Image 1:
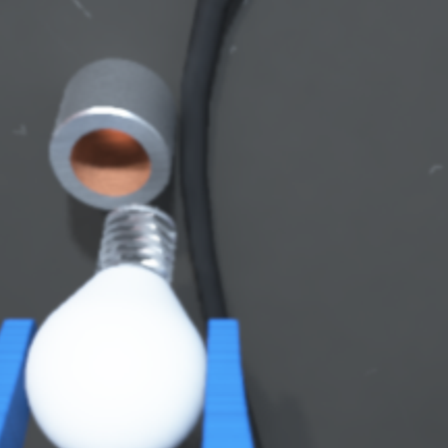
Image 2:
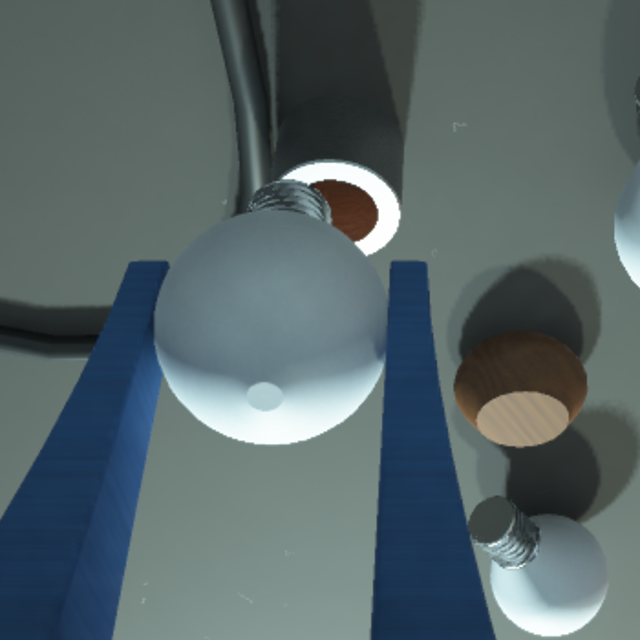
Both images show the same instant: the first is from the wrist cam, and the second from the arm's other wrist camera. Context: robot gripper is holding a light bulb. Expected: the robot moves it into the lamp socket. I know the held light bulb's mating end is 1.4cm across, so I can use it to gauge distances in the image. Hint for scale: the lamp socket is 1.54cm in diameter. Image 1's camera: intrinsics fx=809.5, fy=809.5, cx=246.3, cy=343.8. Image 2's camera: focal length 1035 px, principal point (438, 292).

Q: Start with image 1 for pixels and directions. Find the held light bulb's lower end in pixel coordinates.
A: (141, 225)
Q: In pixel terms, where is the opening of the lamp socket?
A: (110, 163)
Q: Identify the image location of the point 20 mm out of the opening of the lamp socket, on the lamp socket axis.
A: (97, 230)
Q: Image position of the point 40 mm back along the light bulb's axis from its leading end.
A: (113, 419)
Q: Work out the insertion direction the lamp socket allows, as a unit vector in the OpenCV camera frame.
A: [0.00, -0.74, 0.67]
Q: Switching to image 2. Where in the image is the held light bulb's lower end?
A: (289, 215)
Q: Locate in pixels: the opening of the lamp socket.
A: (334, 213)
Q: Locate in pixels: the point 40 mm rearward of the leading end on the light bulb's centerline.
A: (269, 360)
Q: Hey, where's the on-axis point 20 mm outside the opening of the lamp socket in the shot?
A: (325, 298)
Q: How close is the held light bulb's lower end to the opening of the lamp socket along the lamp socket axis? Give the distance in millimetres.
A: 9 mm
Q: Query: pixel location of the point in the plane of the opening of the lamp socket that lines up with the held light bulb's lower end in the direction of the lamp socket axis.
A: (294, 179)
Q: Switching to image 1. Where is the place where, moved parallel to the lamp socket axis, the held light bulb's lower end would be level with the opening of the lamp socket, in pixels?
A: (145, 195)
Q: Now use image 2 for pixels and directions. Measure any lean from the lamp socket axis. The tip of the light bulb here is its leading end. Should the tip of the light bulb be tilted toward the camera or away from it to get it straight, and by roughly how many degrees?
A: Toward the camera, 15°
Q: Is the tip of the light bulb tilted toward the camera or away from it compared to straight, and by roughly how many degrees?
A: Away from the camera, 15°
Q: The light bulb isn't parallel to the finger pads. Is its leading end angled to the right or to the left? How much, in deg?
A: Left, 3°
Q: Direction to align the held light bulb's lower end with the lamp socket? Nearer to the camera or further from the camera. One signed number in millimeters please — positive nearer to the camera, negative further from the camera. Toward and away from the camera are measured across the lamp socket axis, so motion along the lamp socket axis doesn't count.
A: -7
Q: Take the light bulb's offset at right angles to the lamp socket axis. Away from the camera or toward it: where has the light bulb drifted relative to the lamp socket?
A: Toward it
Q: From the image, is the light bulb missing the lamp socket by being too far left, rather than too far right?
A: Yes
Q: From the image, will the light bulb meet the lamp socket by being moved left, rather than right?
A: No
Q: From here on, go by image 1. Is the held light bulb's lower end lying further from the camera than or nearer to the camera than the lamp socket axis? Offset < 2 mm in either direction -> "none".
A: Further
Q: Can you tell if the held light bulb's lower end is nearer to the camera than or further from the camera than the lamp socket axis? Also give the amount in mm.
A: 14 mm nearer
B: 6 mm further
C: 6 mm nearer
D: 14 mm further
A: B
